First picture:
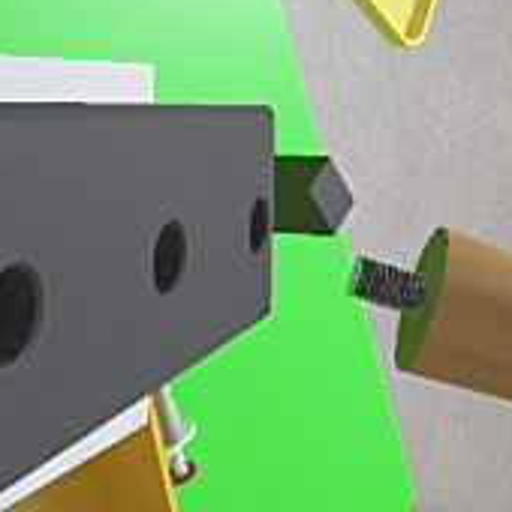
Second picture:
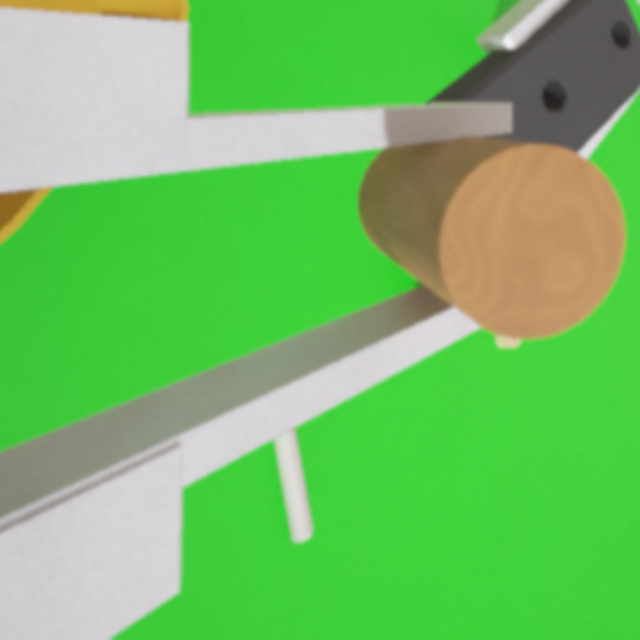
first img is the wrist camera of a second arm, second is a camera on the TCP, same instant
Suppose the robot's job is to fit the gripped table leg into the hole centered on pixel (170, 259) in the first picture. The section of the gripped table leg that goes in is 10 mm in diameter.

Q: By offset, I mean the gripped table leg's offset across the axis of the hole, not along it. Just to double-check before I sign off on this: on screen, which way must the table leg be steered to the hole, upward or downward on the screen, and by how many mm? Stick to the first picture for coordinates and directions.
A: Upward, 1 mm

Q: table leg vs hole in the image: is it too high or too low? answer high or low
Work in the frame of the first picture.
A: low

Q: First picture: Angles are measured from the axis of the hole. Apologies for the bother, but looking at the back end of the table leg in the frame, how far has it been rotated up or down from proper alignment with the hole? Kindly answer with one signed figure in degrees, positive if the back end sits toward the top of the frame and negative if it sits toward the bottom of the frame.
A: -14°

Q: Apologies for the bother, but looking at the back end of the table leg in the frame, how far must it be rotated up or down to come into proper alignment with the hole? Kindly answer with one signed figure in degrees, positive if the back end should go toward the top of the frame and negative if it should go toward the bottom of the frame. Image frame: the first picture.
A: +14°

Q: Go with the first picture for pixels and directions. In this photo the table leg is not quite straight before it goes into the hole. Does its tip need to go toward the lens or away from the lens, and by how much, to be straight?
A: Away from the lens, 22°

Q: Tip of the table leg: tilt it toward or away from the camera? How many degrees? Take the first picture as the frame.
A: Away, 22°

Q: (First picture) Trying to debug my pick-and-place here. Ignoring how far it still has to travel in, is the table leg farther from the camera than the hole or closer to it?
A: Farther

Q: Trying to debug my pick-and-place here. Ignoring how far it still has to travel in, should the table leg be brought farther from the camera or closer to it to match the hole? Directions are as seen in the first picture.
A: Closer
